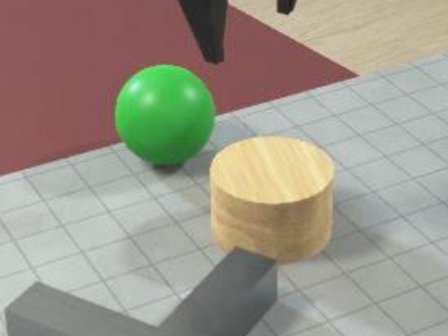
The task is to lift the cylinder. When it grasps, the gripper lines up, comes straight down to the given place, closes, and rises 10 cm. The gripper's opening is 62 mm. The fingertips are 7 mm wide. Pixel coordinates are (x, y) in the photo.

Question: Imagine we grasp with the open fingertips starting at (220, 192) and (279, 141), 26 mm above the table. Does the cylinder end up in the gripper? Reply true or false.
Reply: false
